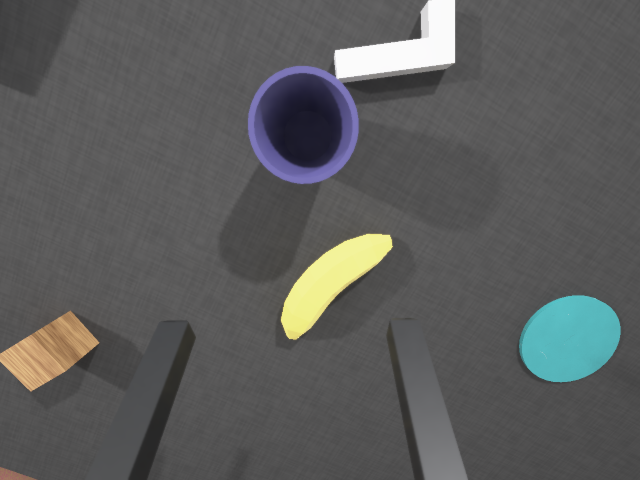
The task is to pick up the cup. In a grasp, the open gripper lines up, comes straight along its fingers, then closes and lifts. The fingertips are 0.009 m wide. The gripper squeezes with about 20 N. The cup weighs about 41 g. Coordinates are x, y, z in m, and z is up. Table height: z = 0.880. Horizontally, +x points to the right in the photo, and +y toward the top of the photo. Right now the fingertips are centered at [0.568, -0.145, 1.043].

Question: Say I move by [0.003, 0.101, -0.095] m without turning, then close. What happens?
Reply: It slips out as the fingers close.

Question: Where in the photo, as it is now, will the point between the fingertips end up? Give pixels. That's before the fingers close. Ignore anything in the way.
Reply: [307, 69]
